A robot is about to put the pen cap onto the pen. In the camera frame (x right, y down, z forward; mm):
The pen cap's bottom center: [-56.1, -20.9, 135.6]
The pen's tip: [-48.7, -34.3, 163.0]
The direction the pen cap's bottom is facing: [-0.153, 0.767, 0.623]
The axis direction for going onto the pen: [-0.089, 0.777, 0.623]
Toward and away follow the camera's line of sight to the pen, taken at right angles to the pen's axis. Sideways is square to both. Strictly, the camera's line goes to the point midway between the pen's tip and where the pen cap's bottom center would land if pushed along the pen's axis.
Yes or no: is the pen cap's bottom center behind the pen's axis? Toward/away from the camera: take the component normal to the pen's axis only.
No
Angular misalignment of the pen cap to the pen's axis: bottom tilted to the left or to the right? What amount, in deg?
Left, 3.4 degrees
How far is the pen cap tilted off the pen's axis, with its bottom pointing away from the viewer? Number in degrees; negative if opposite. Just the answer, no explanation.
1.5
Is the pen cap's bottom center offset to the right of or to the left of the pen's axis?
Left
